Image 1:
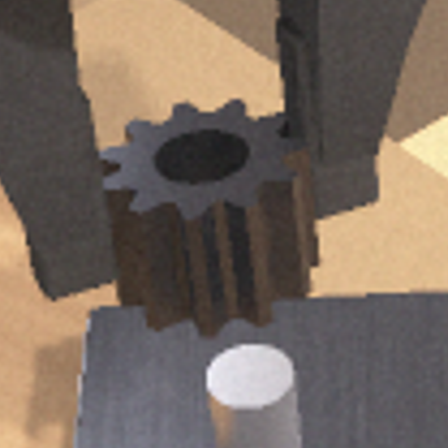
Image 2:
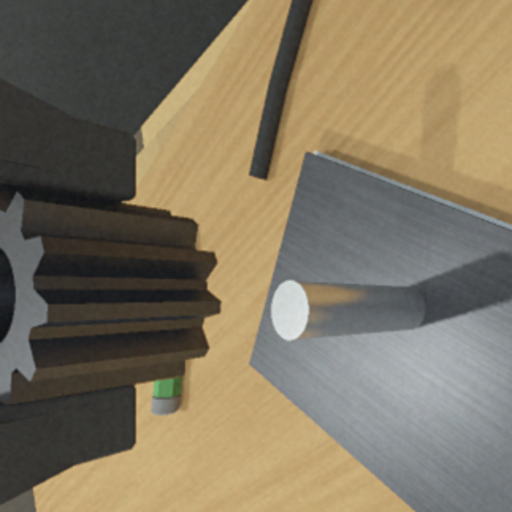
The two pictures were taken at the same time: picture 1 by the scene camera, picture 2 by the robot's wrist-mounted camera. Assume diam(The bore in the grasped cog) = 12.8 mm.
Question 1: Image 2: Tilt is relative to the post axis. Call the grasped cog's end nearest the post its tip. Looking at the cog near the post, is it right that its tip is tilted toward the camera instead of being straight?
No
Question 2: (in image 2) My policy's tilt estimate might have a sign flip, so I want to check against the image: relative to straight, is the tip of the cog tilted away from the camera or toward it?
The tip is tilted away from the camera.
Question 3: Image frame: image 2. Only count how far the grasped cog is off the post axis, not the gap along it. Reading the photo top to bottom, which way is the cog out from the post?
Toward the top
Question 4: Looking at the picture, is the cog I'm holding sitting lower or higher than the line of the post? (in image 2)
higher
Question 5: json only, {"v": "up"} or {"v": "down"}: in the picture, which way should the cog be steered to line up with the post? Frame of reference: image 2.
{"v": "down"}
